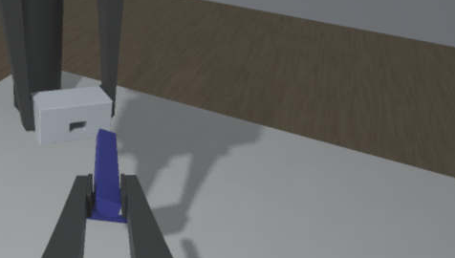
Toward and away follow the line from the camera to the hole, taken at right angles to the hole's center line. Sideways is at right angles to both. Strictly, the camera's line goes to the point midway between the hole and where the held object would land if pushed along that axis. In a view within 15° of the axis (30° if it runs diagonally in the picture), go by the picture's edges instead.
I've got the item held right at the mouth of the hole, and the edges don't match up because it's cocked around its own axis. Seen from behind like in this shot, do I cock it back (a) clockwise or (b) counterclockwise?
b
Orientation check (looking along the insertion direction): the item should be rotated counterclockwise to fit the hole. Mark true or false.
True
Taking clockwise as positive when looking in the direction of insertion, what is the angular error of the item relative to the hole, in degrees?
17°
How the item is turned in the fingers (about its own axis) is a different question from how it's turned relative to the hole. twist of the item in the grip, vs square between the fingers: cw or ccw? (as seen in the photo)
cw
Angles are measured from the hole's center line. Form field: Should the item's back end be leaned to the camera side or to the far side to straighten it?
The back end should be leaned 22° to the far side.
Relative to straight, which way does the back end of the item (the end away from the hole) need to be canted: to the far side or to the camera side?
Far side
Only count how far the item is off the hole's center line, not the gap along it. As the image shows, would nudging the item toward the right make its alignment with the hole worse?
Yes
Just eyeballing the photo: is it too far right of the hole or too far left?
It's too far right.
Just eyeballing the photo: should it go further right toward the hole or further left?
It should go further left.
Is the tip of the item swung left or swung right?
It's swung right.
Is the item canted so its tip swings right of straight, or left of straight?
Right
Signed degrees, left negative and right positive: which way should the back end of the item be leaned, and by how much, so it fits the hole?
+11°
